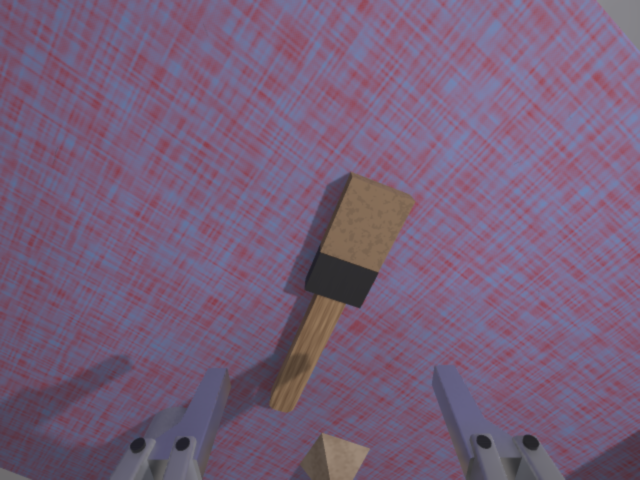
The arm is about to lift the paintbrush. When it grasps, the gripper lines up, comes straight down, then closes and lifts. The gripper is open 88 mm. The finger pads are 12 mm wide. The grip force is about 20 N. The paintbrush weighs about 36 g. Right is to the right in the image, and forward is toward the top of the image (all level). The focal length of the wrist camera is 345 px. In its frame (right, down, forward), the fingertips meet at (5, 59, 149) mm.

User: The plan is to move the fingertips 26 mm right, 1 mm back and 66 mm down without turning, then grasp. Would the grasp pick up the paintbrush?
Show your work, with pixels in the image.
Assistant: Open fingertips: (299, 295) and (444, 293)
Their height above the table: 5 mm
Way in: clear.
The fingers overlap it by 8 mm from their tips.
Width at the pads: 30 mm
Once gripped, the pads press on it about 15° from head-on.
Weight: about 36 g
Center of mass: (330, 296), 5 mm horizontally from the middle of where it's gripped
The pads can hold that.
Answer: Yes
